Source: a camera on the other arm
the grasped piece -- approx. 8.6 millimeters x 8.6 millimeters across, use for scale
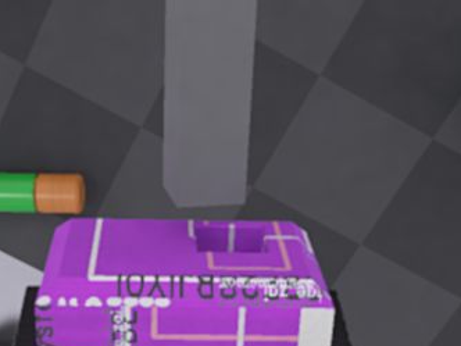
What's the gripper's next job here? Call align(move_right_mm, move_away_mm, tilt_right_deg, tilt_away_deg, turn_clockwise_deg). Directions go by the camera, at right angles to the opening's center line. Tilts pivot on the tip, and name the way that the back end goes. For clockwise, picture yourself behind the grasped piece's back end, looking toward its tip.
align(3.8, -0.7, 0, 0, 12)
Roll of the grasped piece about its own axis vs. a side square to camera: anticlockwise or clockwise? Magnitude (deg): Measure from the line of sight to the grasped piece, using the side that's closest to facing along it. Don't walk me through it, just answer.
Anticlockwise, 15 degrees
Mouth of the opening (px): [230, 238]
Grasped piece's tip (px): [202, 194]
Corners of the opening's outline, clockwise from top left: [194, 224], [261, 225], [268, 251], [196, 250]
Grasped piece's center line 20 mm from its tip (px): [208, 30]
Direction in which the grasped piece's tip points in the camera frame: [-0.02, 0.88, 0.47]
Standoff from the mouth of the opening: 5.5 mm
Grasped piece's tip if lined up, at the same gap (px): [232, 197]
